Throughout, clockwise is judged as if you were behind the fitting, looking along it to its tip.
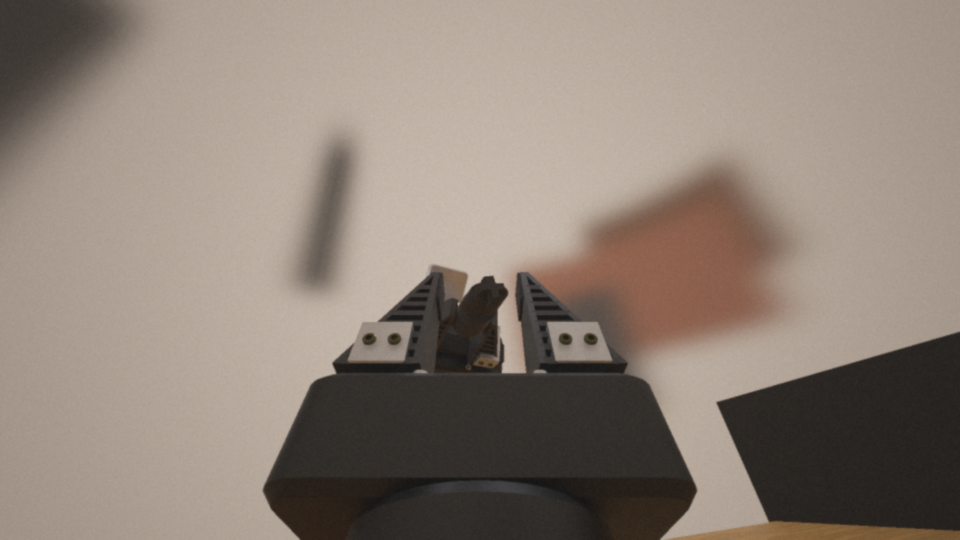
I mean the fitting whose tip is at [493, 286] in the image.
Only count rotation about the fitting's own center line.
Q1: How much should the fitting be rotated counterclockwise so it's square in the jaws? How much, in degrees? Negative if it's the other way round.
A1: 17
